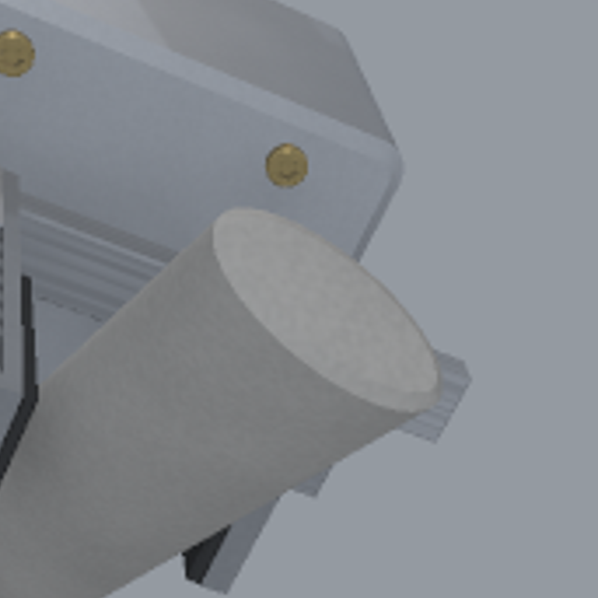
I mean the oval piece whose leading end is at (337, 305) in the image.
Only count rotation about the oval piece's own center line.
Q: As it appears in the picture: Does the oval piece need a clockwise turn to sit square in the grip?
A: No

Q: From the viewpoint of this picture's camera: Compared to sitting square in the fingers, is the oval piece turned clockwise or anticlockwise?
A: Clockwise

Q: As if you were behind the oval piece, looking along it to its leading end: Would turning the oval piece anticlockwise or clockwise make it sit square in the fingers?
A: Clockwise

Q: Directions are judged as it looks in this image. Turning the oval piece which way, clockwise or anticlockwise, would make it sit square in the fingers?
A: Anticlockwise
